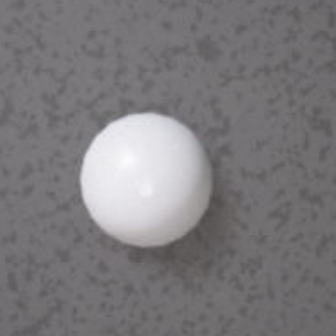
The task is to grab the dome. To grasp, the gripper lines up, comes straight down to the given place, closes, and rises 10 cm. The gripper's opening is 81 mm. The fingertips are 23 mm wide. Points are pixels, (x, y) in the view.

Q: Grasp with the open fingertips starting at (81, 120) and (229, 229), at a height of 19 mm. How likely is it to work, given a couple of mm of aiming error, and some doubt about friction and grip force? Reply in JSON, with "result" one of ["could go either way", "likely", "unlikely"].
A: {"result": "unlikely"}
